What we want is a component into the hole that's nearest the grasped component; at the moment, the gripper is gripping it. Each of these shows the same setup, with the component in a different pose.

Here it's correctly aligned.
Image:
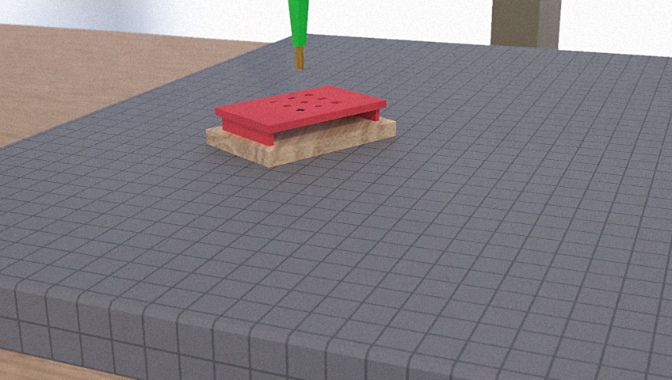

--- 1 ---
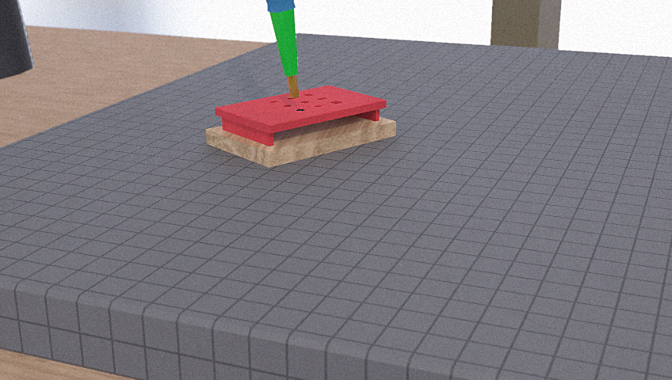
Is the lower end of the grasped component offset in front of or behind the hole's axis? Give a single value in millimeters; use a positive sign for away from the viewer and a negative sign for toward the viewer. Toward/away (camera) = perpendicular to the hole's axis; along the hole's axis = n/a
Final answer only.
0
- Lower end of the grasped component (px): (295, 97)
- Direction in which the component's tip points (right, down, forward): [0.13, 0.93, 0.34]

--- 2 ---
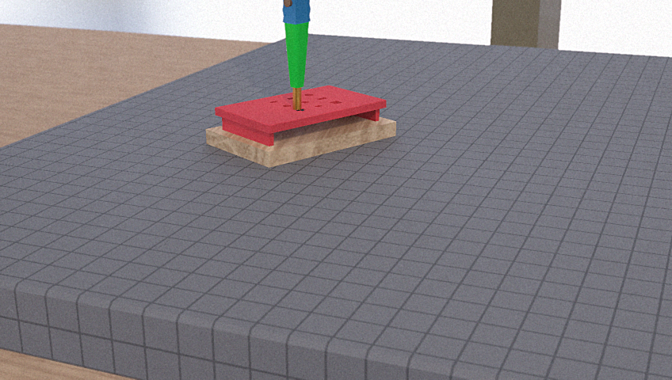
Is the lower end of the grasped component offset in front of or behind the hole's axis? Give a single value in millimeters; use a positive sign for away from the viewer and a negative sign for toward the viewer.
+1
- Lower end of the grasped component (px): (297, 108)
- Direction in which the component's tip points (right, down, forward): [-0.01, 0.94, 0.34]

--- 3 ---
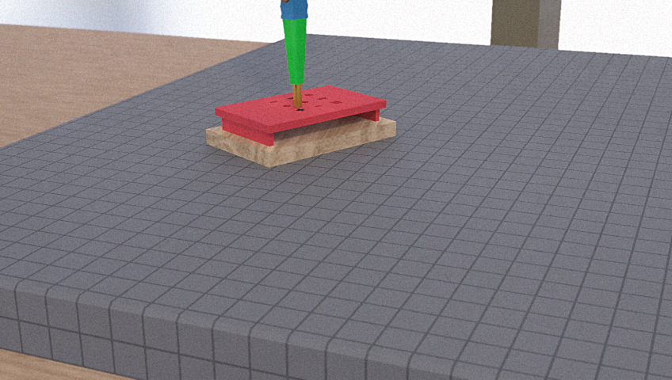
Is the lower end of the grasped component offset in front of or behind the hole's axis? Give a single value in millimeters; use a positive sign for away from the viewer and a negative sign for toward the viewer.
+3
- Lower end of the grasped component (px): (297, 106)
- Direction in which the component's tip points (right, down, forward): [0.03, 0.97, 0.26]

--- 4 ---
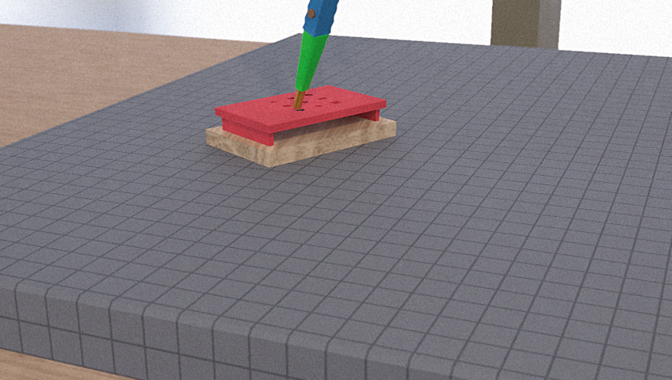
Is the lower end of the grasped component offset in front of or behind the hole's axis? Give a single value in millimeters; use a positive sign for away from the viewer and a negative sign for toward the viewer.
-3
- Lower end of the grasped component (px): (296, 107)
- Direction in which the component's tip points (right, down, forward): [-0.24, 0.77, 0.59]

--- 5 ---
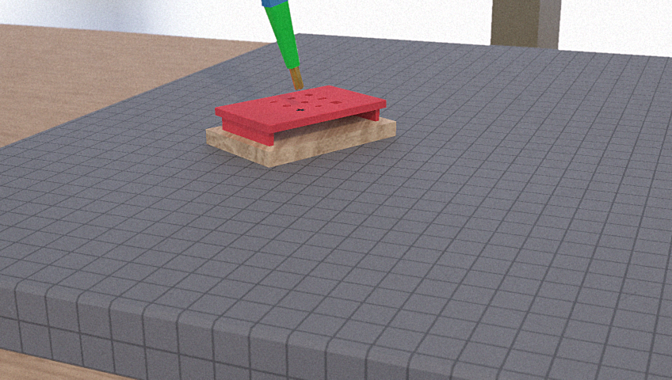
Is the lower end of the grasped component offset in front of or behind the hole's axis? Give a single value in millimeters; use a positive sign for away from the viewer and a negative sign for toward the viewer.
-3
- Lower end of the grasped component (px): (299, 88)
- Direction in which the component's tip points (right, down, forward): [0.24, 0.88, 0.40]
